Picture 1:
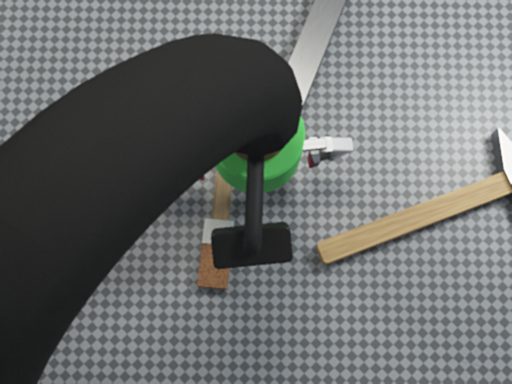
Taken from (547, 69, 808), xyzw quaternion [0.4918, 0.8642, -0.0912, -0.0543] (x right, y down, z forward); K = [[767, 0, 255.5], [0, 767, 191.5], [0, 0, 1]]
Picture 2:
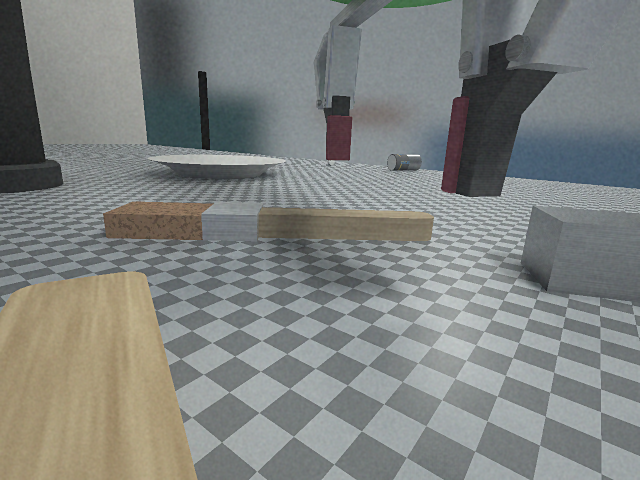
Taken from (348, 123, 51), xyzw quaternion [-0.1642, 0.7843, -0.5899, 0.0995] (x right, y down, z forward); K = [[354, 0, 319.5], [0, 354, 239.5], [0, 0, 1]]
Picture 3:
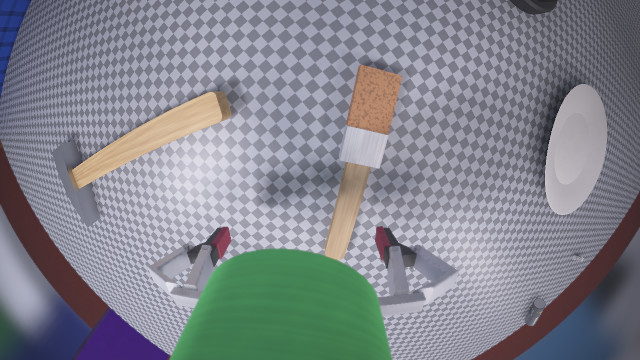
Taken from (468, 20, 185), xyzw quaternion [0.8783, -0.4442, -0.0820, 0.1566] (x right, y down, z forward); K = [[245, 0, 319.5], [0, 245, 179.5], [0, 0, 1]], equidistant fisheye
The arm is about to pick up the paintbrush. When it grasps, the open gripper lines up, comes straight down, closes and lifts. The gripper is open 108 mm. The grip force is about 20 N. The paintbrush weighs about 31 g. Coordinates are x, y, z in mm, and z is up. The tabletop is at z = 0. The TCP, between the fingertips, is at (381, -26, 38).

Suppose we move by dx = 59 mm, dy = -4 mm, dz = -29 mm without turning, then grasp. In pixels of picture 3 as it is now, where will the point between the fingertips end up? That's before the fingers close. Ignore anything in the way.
(352, 163)

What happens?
It's held firmly, and lifts cleanly.
